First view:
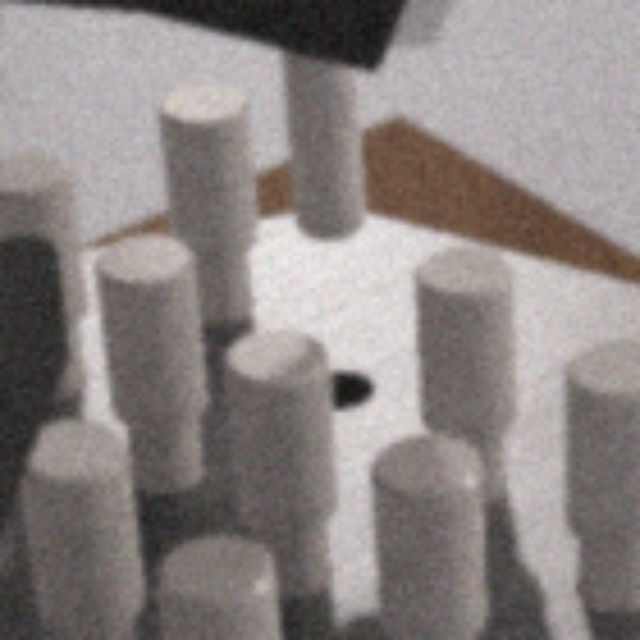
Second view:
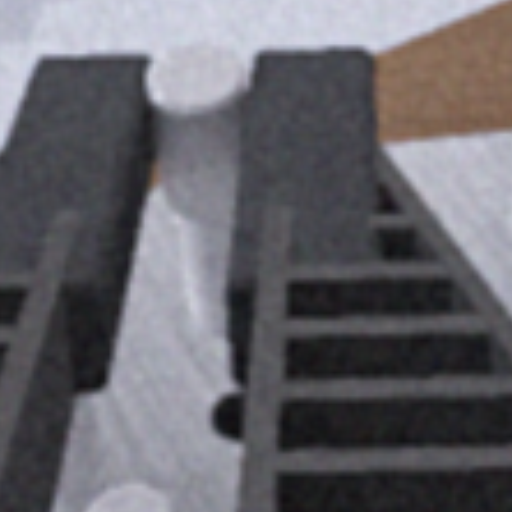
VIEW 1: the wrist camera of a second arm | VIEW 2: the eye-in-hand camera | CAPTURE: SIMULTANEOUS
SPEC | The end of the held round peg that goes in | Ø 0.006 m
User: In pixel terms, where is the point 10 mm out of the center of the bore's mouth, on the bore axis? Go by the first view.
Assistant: (333, 294)
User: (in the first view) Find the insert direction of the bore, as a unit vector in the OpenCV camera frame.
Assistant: [0.02, 0.82, 0.57]
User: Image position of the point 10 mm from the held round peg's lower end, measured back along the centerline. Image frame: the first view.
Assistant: (323, 124)
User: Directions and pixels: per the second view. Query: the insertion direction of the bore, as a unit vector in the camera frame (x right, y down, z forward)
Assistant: [0.04, 0.67, 0.74]
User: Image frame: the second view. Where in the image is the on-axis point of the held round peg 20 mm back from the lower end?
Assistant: (208, 178)
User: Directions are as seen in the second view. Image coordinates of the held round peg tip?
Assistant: (223, 316)
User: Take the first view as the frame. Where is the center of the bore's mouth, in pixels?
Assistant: (339, 389)
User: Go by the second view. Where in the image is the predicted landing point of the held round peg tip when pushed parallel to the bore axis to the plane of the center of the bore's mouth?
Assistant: (235, 414)
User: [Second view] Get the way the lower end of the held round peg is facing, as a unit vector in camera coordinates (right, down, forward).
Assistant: [0.03, 0.66, 0.75]
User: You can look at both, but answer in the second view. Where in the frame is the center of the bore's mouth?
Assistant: (240, 416)
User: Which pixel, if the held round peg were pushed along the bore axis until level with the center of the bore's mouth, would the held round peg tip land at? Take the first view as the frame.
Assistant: (341, 385)
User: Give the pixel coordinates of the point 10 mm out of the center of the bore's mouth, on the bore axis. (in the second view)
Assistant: (234, 357)
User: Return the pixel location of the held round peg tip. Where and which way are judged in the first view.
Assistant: (331, 226)
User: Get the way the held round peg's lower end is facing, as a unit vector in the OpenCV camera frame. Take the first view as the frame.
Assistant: [0.03, 0.82, 0.57]
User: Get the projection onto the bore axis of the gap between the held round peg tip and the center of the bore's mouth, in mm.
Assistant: 16.5
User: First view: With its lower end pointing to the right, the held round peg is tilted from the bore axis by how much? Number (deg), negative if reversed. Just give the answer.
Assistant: 1
